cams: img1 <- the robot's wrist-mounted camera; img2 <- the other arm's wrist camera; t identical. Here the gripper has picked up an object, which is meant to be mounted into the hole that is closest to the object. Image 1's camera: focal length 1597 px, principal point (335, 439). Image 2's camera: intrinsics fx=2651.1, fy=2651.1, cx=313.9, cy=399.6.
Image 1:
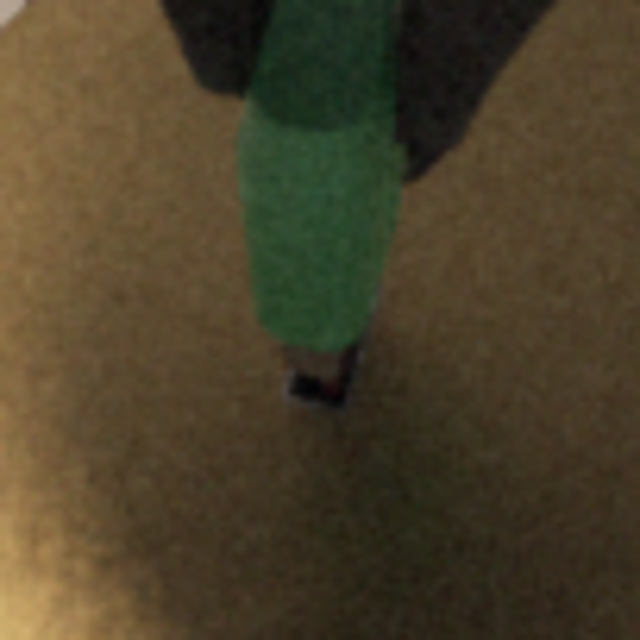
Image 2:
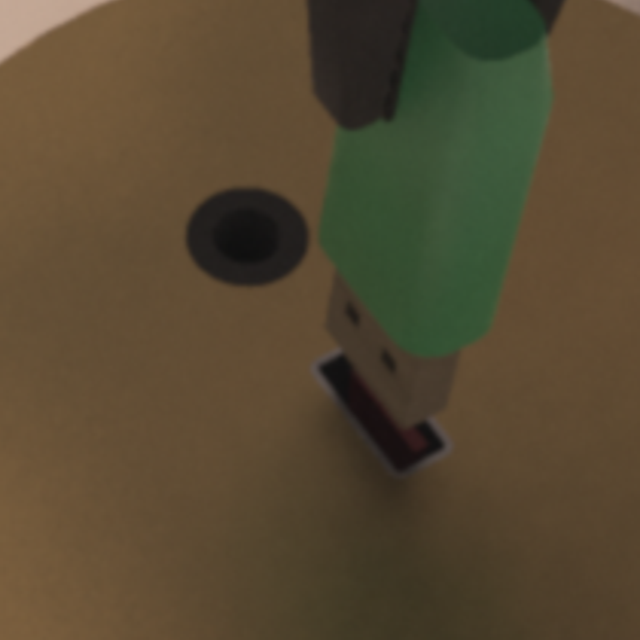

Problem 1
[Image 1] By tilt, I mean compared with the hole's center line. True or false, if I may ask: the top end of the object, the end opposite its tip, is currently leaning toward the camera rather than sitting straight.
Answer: True
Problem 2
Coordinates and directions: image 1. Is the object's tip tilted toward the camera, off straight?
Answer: No.
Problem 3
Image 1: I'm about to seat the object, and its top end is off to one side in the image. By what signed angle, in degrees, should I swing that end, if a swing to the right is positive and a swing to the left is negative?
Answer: -4°
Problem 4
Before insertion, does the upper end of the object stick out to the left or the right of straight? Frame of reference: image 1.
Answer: right
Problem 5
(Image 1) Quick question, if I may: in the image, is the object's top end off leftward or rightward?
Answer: It is off 4° rightward.
